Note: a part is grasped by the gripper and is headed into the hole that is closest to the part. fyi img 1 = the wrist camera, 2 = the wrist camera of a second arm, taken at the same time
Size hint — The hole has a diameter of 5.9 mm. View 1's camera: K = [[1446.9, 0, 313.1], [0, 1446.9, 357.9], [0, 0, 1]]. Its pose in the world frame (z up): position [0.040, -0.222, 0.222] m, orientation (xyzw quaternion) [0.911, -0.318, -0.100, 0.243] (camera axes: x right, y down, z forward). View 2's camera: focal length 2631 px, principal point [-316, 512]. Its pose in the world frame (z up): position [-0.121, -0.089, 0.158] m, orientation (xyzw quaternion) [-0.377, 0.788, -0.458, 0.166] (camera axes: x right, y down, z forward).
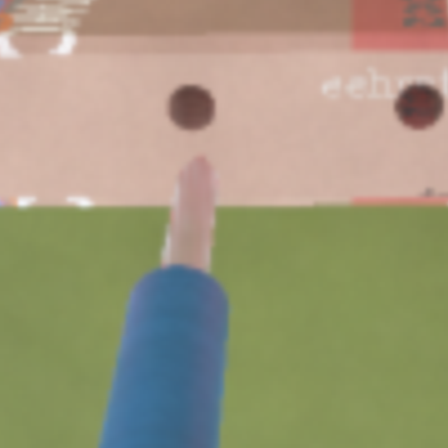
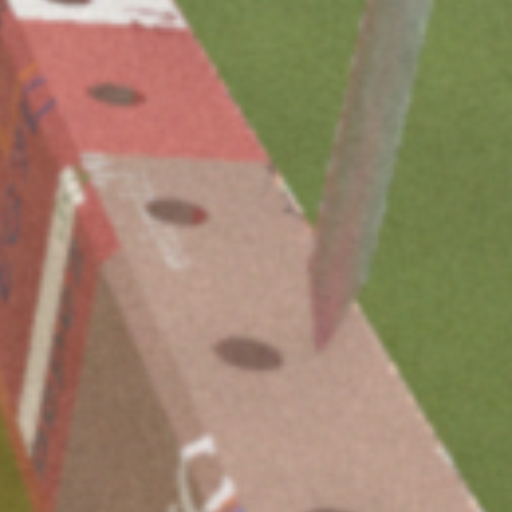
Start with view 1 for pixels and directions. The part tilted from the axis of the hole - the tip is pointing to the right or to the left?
left
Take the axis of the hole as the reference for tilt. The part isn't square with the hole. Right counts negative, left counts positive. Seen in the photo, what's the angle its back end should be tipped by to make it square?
2.2°
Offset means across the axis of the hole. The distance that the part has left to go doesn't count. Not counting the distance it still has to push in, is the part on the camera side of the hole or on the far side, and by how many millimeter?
On the far side, 5.7 mm.
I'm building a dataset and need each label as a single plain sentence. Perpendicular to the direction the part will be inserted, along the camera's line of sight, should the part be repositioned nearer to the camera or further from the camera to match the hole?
It should be repositioned nearer to the camera.
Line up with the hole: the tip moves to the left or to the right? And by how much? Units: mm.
left, 2.6 mm
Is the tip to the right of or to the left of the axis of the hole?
right
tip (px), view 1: [201, 157]
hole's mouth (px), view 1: [191, 107]
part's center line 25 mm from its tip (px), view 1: [188, 248]
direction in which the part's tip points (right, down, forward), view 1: [-0.01, -0.51, 0.86]
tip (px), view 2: [319, 350]
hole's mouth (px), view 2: [248, 354]
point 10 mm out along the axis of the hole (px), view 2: [272, 245]
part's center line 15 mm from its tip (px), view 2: [357, 184]
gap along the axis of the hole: 0.2 mm
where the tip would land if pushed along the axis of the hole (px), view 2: [319, 352]
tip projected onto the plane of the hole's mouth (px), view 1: [201, 156]
